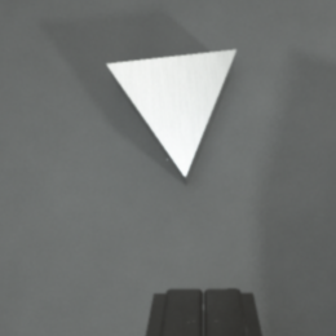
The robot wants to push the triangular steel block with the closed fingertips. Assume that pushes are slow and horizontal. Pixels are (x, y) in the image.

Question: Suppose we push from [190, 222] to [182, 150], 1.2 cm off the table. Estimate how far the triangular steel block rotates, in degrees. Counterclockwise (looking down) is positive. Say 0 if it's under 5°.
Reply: 0
